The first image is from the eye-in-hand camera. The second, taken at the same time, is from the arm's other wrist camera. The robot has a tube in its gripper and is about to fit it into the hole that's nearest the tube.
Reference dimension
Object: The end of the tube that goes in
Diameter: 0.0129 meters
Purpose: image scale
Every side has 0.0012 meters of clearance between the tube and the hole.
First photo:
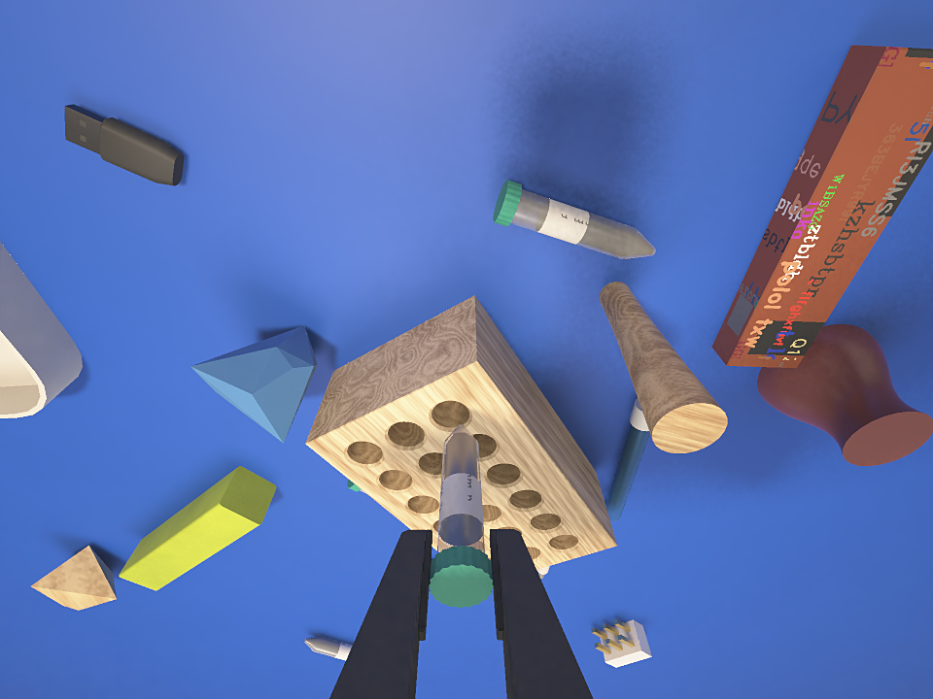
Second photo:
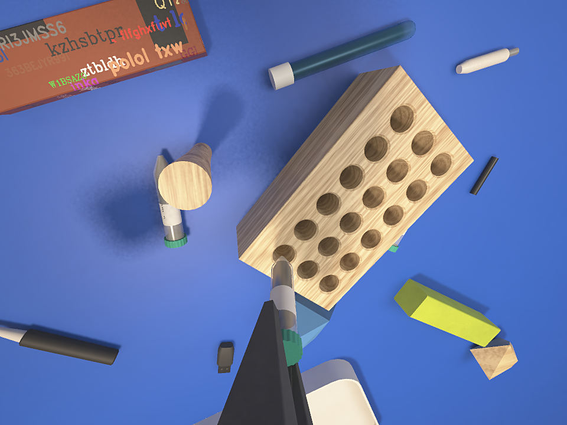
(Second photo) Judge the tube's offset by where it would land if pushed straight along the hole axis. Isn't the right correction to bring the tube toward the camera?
No

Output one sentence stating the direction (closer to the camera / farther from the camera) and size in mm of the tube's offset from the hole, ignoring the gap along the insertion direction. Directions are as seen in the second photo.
The tube is 4.2 mm closer to the camera.

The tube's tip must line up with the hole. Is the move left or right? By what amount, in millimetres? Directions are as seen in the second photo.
1.8 mm right

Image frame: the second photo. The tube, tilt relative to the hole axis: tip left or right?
Right

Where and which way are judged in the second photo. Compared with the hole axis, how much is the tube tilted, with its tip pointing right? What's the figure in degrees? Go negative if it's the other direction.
+11
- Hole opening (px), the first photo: (450,416)
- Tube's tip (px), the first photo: (460,427)
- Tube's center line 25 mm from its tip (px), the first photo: (461,472)
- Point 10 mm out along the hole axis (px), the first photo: (449,435)
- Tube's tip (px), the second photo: (281,258)
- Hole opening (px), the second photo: (284,255)
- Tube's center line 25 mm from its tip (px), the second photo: (282,284)
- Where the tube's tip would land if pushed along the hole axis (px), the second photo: (279,251)
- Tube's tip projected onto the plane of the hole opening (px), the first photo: (461,413)

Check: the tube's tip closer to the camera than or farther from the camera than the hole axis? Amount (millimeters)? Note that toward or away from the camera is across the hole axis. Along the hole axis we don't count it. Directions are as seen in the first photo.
1.9 mm closer

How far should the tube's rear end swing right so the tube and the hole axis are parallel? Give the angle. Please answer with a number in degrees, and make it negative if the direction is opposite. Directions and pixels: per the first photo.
0
